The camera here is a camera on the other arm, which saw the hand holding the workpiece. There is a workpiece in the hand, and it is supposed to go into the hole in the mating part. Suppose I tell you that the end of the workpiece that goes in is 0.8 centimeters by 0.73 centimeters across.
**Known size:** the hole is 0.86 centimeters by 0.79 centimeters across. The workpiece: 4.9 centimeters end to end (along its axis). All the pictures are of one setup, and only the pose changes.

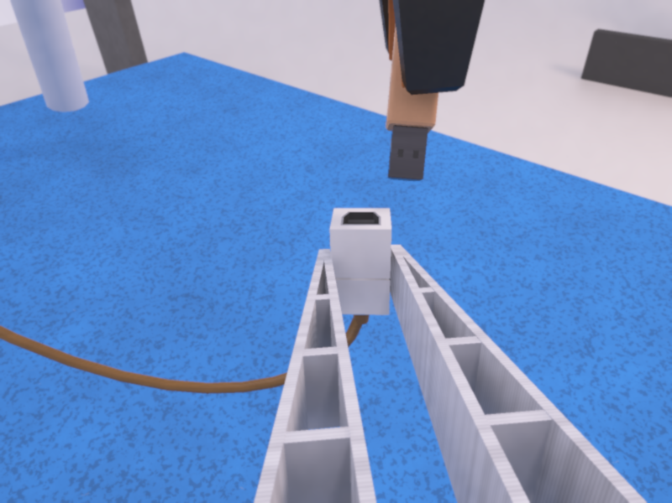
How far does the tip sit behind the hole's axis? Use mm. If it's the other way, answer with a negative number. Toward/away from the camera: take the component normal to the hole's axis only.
+2

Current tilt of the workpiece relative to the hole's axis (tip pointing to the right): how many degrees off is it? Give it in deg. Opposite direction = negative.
-4
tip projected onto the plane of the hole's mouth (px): (402, 215)

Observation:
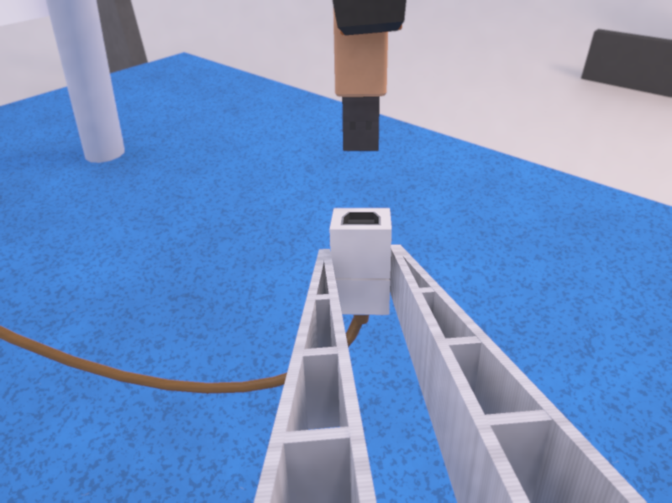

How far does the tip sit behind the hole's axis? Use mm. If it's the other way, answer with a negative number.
0

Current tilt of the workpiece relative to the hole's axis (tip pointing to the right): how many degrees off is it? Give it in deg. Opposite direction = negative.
0
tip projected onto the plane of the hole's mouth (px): (361, 218)

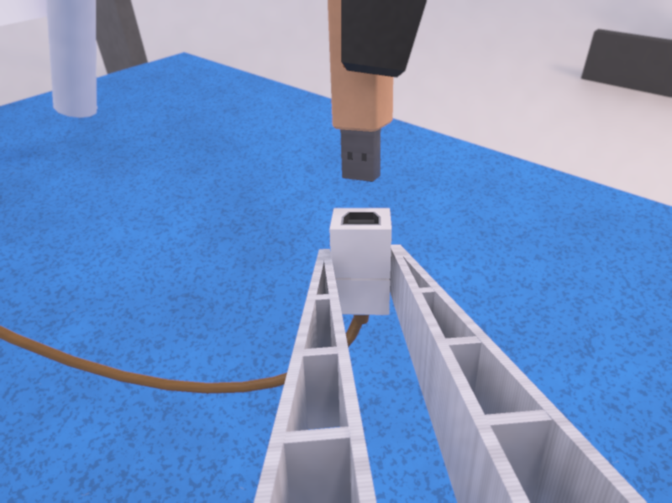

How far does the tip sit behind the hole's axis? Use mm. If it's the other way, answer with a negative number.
+1

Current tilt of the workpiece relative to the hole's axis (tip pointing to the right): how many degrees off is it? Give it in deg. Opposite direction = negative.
+1
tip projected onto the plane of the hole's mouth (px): (363, 216)

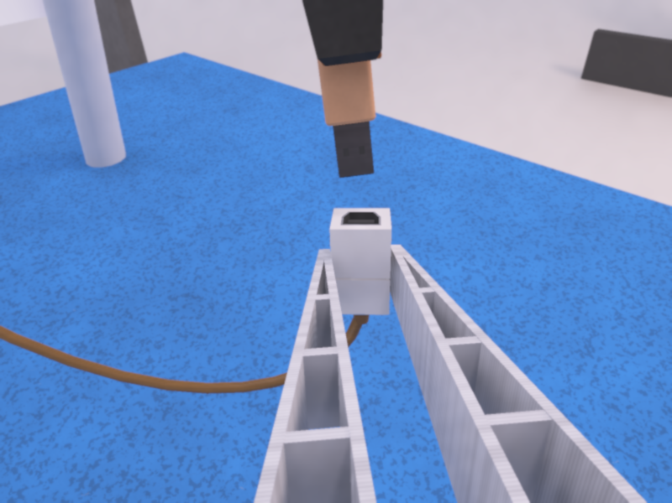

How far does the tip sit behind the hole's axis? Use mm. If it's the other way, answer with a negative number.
-1

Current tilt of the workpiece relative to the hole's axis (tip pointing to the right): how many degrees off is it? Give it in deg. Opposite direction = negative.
+6
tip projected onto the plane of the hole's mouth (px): (356, 219)

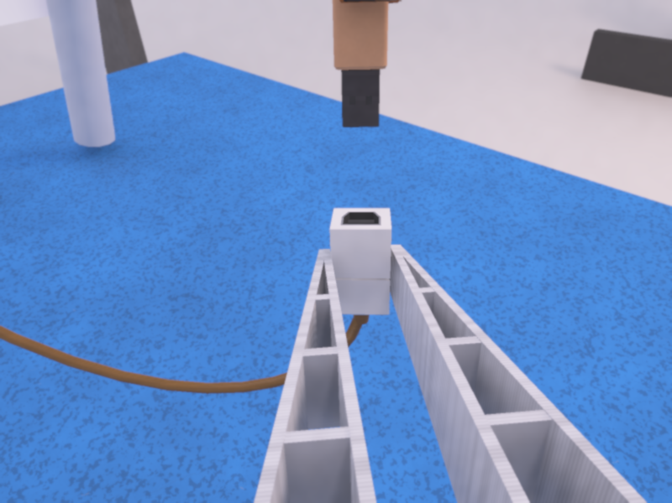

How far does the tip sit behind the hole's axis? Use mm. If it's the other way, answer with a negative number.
0

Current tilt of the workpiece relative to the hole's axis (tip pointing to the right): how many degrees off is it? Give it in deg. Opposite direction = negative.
0
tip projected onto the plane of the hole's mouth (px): (361, 218)

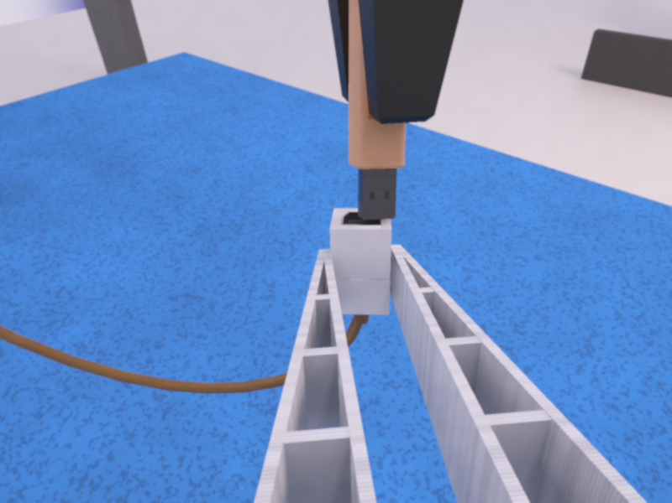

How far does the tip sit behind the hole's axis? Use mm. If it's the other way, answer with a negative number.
-1

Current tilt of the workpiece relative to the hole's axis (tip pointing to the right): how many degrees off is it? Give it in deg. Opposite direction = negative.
-1
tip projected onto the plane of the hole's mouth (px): (374, 219)
